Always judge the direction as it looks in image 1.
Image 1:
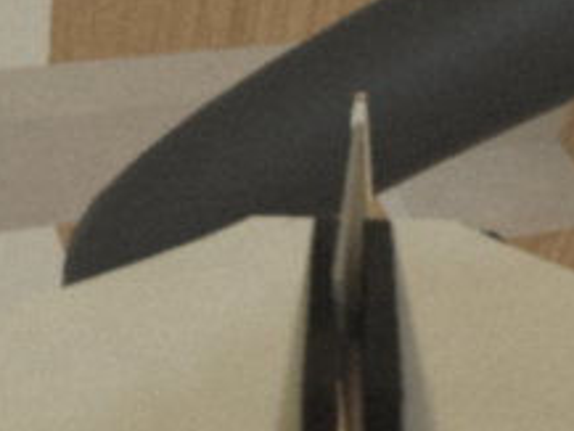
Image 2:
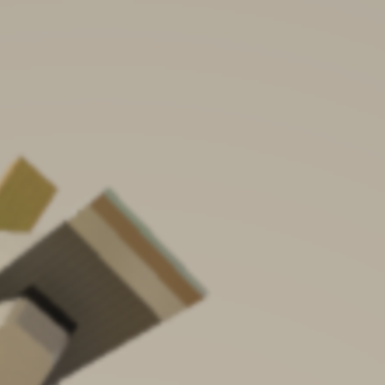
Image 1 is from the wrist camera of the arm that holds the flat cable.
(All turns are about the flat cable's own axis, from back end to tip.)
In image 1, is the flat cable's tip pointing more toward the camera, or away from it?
Away

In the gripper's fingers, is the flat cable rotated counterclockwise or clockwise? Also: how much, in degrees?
Counterclockwise, 4.8°
